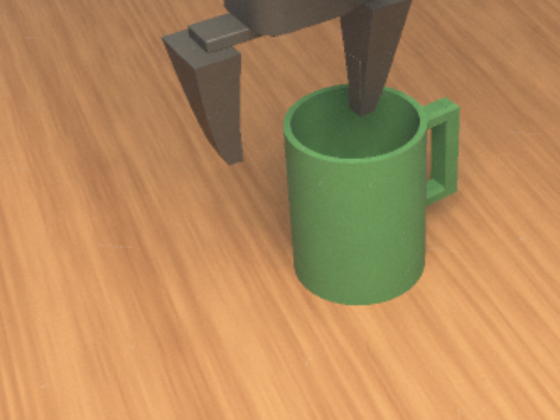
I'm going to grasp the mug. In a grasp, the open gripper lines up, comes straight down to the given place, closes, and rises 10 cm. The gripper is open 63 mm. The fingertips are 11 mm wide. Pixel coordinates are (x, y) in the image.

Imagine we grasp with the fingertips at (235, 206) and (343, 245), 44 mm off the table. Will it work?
No
